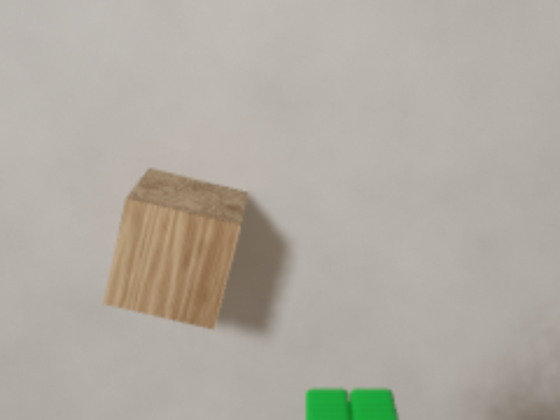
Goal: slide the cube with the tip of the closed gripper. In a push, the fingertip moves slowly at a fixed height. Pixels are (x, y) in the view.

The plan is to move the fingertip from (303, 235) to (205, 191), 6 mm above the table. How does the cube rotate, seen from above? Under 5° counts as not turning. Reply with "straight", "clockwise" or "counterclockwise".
counterclockwise

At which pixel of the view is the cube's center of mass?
(180, 244)
